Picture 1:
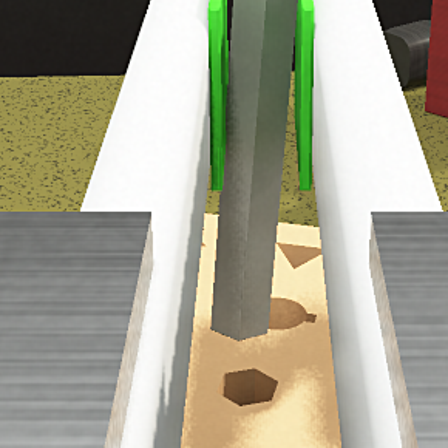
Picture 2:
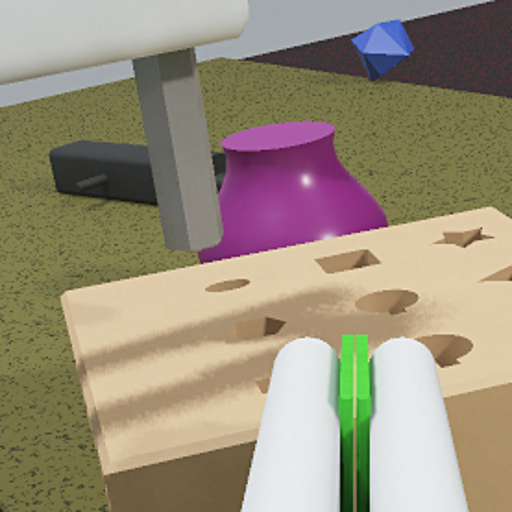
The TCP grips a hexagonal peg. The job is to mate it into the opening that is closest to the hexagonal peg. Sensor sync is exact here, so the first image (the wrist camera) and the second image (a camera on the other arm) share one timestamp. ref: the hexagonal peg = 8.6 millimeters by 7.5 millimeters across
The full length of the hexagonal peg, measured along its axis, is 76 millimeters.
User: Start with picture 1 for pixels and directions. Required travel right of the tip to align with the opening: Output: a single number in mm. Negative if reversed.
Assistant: 1.3

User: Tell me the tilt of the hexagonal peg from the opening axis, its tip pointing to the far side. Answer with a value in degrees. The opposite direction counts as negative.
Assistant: 1

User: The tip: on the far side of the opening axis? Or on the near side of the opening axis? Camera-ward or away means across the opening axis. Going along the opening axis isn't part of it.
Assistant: Near side

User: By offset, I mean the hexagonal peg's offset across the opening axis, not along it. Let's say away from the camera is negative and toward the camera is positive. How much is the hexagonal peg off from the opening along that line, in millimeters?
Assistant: +6.2 mm

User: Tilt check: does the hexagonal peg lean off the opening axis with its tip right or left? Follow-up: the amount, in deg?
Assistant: 3° left

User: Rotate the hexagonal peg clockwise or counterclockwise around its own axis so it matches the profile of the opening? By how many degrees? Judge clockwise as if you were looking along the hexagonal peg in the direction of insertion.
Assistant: 13° clockwise
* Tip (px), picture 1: (239, 324)
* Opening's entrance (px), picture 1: (247, 386)
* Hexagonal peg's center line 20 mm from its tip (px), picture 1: (250, 187)
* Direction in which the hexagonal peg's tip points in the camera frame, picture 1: [-0.08, 0.94, 0.33]
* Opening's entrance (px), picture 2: (255, 328)
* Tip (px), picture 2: (195, 242)
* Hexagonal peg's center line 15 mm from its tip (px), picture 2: (177, 134)
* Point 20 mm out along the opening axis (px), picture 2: (233, 191)
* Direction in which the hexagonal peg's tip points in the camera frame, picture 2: [0.10, 0.87, 0.48]
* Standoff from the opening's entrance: 14.1 mm
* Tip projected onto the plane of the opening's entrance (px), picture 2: (212, 337)
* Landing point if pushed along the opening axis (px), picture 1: (237, 414)
